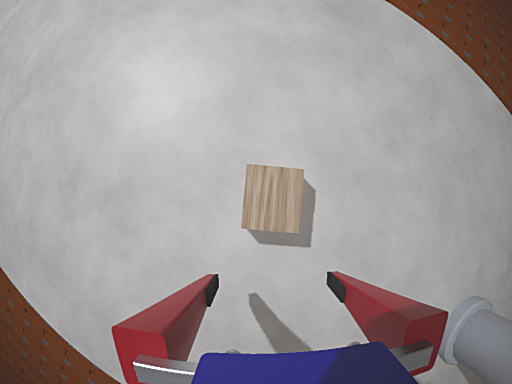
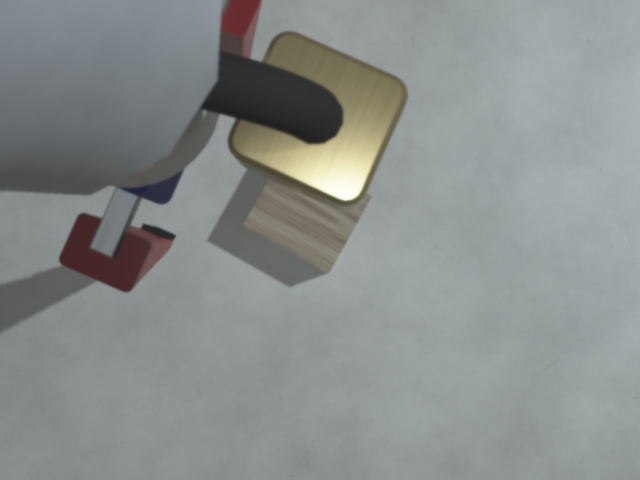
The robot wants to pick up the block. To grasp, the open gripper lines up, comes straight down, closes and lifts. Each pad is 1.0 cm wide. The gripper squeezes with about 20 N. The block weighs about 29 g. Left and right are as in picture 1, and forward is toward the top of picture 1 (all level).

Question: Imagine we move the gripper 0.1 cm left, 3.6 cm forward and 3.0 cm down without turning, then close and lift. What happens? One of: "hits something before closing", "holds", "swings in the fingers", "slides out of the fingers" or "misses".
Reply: holds

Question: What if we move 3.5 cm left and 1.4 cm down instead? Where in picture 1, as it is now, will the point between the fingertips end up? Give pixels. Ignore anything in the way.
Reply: [222, 273]

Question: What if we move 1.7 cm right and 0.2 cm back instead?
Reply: [298, 282]

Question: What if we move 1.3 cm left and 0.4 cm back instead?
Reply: [254, 286]

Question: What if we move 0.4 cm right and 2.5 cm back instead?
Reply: [278, 313]
